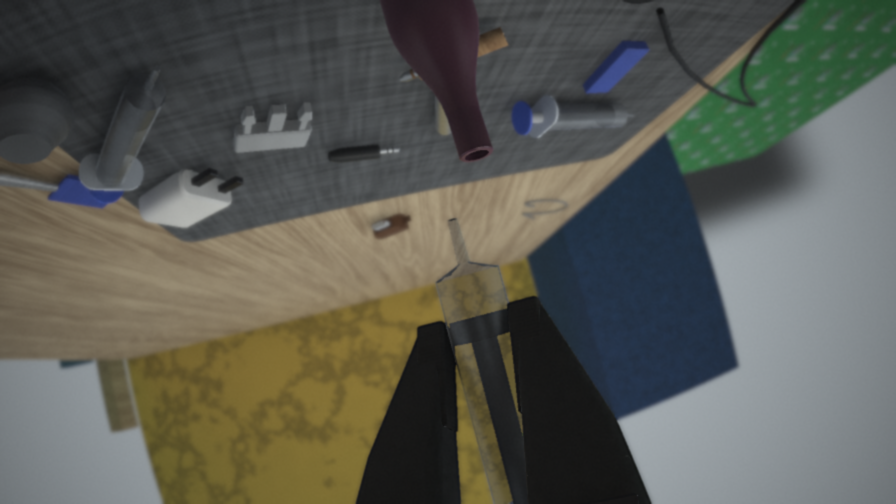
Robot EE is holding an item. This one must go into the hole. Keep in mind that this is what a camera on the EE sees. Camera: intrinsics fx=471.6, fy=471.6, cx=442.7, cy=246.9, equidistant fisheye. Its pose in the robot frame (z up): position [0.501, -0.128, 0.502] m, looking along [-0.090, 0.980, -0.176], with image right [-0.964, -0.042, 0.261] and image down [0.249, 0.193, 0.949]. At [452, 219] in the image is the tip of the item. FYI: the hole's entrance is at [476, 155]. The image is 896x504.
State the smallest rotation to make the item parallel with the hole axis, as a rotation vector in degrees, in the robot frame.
[2, -1, 0]
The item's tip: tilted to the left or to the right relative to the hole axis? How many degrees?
1° right
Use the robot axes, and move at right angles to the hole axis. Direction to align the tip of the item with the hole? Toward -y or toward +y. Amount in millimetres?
0.9 mm -y
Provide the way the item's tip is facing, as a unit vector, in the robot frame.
[-0.01, -0.03, -1.00]
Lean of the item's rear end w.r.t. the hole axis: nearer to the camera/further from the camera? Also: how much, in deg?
1° further
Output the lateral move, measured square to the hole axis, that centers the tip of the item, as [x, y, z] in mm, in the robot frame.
[-11.5, -0.9, 0.0]
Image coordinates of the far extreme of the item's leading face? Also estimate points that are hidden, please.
[452, 220]
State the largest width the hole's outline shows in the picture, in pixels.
25
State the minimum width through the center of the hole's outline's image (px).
8
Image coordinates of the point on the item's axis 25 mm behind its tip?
[476, 309]
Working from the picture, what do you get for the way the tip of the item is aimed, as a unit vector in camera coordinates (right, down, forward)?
[-0.25, -0.96, 0.15]
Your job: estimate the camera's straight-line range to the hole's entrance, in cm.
13.3 cm
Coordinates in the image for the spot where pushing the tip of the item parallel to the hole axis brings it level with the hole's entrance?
[436, 165]
